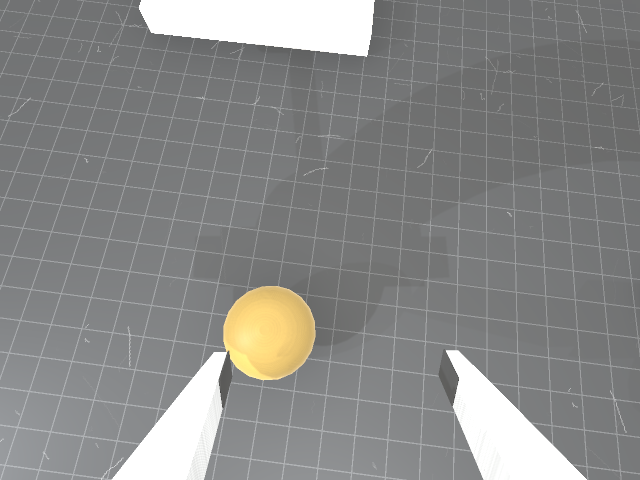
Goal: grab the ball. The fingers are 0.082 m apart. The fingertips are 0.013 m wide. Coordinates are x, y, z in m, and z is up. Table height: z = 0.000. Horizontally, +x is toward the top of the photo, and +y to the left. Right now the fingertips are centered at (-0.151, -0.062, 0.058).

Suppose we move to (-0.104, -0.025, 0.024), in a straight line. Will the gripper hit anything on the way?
No.
